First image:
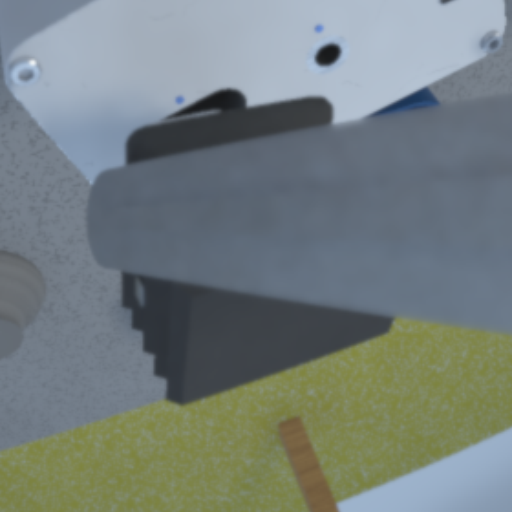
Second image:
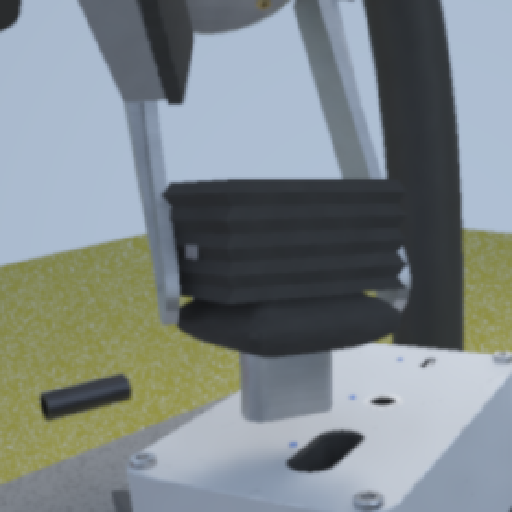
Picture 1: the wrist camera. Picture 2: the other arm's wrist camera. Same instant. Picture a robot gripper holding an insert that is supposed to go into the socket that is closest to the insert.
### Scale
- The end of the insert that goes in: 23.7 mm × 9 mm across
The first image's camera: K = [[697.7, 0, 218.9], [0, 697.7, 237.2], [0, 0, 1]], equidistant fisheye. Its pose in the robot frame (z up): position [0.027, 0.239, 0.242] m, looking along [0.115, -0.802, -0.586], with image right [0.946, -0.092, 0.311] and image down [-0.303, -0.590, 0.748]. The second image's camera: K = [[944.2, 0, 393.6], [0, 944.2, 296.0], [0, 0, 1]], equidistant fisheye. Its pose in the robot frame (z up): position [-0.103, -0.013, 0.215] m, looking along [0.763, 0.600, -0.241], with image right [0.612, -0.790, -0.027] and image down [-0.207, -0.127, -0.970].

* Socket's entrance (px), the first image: (194, 123)
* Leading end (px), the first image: (182, 132)
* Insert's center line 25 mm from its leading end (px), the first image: (232, 206)
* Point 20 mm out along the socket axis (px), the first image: (221, 183)
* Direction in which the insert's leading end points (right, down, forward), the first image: [-0.42, -0.66, 0.62]
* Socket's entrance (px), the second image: (326, 450)
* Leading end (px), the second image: (288, 413)
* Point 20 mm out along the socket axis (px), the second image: (322, 369)
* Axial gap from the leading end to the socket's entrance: 9.1 mm
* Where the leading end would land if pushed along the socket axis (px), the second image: (290, 449)
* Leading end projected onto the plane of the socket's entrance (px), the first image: (170, 106)

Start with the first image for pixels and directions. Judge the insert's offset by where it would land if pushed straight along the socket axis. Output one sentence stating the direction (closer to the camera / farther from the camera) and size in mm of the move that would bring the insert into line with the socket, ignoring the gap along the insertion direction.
Move it 7.9 mm farther from the camera.

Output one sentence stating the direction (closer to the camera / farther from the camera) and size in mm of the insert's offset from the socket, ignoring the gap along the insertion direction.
The insert is 7.9 mm closer to the camera.

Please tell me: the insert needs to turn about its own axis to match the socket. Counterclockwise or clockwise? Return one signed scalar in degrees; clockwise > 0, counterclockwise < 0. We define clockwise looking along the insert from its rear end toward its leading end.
-29

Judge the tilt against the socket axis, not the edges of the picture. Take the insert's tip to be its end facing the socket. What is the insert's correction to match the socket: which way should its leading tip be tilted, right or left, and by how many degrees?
Right, 8 degrees

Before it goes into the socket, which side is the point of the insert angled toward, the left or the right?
It's angled toward the left.

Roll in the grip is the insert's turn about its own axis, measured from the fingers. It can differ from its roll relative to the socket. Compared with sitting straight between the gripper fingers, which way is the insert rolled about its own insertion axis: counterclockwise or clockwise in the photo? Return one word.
counterclockwise

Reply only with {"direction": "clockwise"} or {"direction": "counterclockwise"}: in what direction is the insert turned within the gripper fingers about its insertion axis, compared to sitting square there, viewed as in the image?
{"direction": "counterclockwise"}

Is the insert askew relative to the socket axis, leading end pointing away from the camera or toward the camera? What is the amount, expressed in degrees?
Away, 3°

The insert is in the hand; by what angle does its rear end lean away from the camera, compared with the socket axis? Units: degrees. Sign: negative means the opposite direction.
-3

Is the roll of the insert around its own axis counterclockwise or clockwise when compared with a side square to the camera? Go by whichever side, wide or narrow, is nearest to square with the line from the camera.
Clockwise

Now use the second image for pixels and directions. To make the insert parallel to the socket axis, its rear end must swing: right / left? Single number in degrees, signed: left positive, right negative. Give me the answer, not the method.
2
